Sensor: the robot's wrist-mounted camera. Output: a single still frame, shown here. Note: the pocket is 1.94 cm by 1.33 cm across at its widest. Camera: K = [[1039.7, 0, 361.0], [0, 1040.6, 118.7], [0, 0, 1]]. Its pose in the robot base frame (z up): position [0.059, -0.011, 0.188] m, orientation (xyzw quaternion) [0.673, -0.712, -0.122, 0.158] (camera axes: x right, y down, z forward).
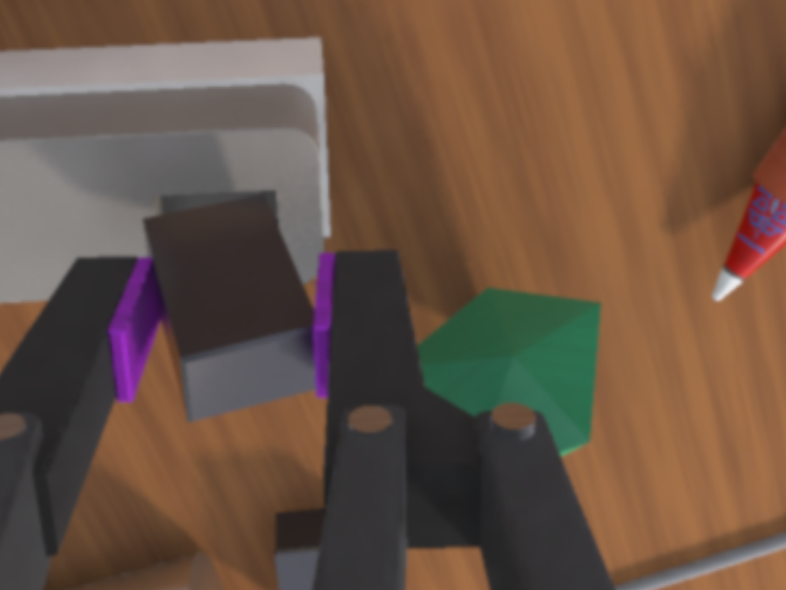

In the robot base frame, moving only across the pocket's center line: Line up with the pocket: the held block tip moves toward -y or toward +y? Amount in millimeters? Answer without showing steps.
1.3 mm -y
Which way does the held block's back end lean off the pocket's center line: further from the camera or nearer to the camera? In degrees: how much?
9° further
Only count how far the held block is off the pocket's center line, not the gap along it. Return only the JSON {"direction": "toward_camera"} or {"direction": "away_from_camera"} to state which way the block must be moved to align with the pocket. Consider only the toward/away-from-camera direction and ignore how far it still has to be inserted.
{"direction": "away_from_camera"}
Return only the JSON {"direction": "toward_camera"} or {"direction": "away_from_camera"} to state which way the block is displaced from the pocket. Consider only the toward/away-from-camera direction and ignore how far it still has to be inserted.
{"direction": "toward_camera"}
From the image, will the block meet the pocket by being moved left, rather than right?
No
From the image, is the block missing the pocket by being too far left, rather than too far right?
Yes
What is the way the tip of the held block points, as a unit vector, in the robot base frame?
[0.22, 0.26, -0.94]
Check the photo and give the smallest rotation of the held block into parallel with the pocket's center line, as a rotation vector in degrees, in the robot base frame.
[-15, 13, 0]
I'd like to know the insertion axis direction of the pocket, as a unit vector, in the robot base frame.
[0.00, 0.00, -1.00]
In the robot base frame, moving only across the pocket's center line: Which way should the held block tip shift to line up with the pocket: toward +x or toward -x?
-x
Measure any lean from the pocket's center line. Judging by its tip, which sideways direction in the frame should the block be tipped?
Right
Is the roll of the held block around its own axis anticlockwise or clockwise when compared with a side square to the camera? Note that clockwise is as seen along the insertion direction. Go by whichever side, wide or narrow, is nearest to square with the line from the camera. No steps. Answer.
Clockwise
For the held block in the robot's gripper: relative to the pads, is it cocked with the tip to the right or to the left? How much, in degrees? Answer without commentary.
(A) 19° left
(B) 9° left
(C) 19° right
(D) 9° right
A
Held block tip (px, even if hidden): (206, 235)
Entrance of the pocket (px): (218, 229)
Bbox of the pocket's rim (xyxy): [153, 189, 280, 268]
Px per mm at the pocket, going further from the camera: 5.5
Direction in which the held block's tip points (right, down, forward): [-0.33, -0.55, 0.77]
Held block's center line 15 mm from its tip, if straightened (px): (198, 286)
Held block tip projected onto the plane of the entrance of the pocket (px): (208, 218)
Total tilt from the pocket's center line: 20°
